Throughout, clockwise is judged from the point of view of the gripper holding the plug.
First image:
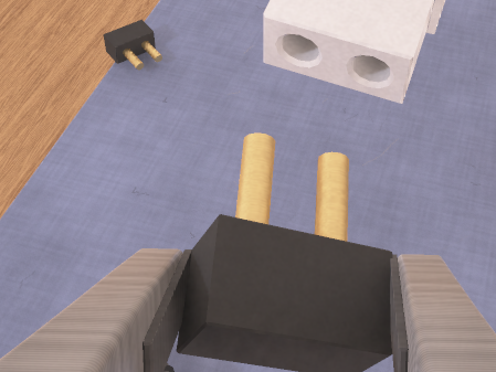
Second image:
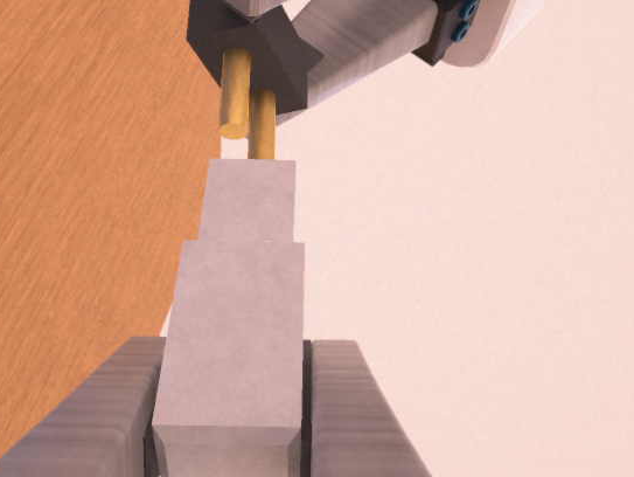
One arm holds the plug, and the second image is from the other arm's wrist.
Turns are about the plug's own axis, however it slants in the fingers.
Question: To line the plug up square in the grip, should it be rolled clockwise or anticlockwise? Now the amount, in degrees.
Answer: Anticlockwise, 25°
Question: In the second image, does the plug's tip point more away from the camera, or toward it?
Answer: Toward
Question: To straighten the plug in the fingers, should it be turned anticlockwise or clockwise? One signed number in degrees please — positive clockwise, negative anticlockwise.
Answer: -25
